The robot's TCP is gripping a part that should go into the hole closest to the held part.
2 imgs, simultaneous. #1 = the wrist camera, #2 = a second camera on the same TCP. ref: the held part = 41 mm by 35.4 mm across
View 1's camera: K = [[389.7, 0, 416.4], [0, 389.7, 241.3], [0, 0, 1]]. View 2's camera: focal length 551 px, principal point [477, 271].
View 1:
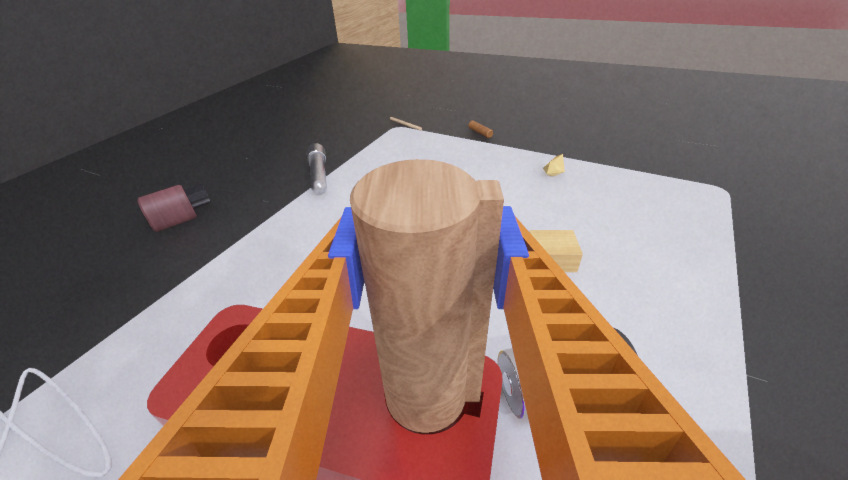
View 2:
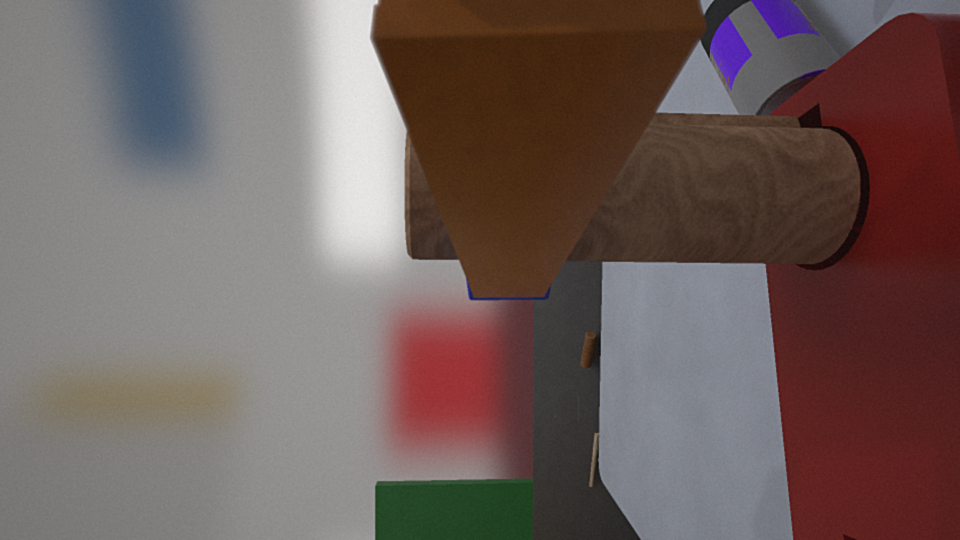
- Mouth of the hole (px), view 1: [426, 391]
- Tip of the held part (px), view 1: [425, 393]
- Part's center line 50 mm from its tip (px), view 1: [421, 322]
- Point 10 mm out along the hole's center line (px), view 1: [426, 379]
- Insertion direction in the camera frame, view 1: [0.05, 0.77, 0.64]
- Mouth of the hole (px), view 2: [814, 199]
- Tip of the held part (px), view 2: [814, 197]
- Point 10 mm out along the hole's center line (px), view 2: [778, 198]
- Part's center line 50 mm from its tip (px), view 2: [628, 194]
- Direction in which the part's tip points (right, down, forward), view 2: [1.00, 0.01, 0.06]
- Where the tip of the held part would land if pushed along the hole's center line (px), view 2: [819, 197]
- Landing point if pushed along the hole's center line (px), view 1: [425, 395]
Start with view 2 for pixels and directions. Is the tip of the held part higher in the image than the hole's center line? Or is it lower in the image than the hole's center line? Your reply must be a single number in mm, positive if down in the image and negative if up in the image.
-0.4
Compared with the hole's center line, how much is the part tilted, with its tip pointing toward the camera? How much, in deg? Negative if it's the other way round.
0
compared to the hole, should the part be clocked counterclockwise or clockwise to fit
clockwise
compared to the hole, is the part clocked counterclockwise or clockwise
counterclockwise
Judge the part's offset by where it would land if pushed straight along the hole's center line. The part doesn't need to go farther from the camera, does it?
Yes, it does.
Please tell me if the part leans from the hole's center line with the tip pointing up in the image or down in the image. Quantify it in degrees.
0 degrees
